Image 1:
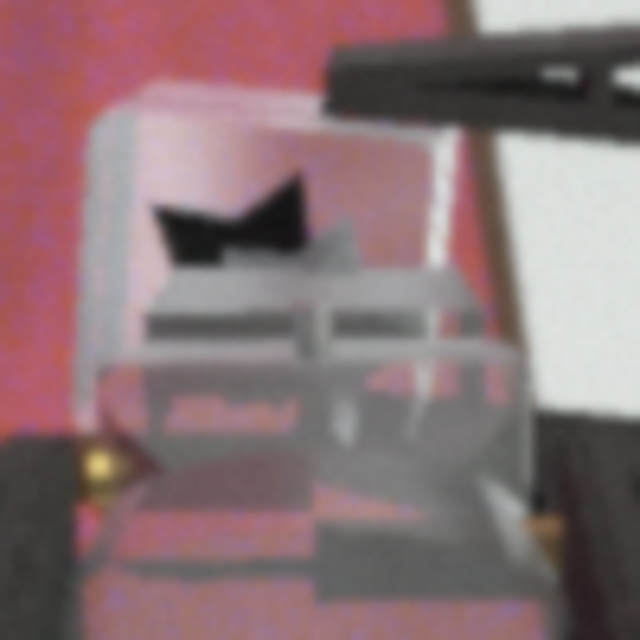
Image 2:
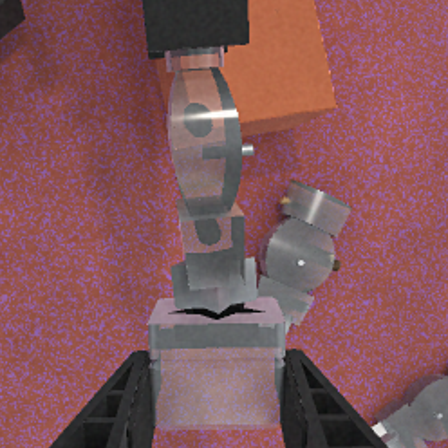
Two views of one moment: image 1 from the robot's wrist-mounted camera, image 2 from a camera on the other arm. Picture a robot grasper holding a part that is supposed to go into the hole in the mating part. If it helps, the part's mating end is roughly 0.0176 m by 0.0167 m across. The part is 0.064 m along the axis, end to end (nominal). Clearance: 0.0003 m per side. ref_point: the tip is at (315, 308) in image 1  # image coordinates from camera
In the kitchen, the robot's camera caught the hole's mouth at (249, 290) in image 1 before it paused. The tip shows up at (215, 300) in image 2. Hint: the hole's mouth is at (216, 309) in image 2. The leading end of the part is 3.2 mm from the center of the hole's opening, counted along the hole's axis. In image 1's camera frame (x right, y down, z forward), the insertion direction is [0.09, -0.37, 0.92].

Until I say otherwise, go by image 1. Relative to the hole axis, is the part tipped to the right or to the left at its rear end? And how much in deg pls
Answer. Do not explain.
right, 7 degrees
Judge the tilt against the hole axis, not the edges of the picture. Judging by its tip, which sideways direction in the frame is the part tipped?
Left
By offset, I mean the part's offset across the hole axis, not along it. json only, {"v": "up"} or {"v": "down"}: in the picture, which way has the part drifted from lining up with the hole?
{"v": "down"}
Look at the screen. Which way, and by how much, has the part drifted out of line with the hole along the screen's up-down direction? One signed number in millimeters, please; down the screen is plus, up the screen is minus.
+0.8 mm
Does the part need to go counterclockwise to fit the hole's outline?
No
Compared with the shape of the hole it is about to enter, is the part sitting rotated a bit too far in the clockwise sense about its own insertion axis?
No
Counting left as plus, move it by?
6.1 mm
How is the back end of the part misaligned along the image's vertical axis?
Tilted down
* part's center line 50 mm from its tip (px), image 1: (313, 533)
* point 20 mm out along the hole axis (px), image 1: (209, 342)
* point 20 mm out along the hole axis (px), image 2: (216, 220)
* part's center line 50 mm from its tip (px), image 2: (195, 65)
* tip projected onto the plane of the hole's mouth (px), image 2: (215, 315)
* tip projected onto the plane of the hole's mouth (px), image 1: (320, 300)
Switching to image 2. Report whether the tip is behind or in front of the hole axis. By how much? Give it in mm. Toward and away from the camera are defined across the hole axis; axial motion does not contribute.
in front, 6.2 mm
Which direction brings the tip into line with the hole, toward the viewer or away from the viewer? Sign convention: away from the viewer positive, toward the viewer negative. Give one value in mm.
6.2
